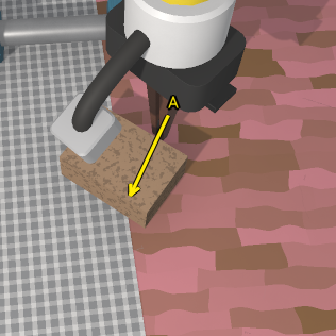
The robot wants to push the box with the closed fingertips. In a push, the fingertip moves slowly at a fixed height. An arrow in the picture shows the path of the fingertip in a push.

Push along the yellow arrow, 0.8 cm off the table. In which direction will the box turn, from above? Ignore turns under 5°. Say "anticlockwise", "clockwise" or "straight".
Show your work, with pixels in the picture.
The push goes from (167, 116) to (130, 194).
In the picture, it goes mostly down.
The center of mass is at (123, 165). Projected to the push's height, it's at (122, 169).
The push's line passes right of the center of mass.
Pushing down, right of the center of mass, turns it clockwise.
Answer: clockwise
